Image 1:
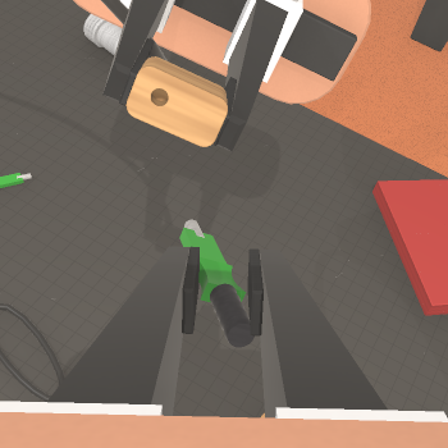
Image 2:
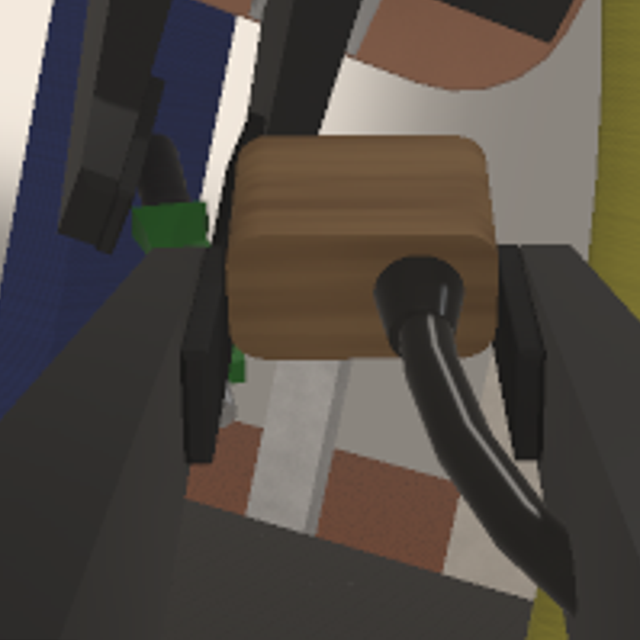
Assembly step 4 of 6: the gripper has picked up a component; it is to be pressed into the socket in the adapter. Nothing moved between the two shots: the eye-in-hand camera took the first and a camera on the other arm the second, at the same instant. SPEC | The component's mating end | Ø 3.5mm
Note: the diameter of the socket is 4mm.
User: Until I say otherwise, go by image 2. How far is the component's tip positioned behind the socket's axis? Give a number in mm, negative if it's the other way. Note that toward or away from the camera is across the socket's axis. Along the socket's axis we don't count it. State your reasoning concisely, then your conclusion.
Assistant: Leading end at (219, 415), socket at (413, 190)
Gap along the axis ≈ 0.5 mm
Pushed straight in, it lands at (218, 418)
Its miss has a component of 234.4 px away from the viewer
Scale that way ≈ 8.85 px/mm
Offset = 234.4 / 8.85 = 26.5 mm
Answer: 26.5

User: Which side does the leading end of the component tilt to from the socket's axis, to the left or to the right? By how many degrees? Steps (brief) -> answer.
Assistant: Leading end at (219, 415)
30 mm back along its center line: (176, 242)
If it were straight, that would be at (236, 246)
The difference has a component of 60.1 px to the left
At about 9.07 px/mm, that's 60.1 / 9.07 = 6.6 mm
Its back end leans asin(6.6 / 30) = 13° that way, so its leading end points to the right
Answer: right, 13°

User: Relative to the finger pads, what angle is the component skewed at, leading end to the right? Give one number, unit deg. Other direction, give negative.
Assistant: 14

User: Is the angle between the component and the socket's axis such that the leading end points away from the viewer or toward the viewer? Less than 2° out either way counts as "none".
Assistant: none

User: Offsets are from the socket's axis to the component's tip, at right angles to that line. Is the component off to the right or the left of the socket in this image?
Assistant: The left

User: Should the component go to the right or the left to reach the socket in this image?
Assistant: The right
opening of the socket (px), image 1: (159, 97)
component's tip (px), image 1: (191, 225)
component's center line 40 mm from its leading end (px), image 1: (229, 309)
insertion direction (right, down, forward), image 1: [-0.06, -0.42, 0.91]
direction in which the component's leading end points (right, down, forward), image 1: [-0.27, -0.46, 0.85]
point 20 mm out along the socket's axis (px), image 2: (407, 83)
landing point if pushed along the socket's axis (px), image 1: (191, 225)
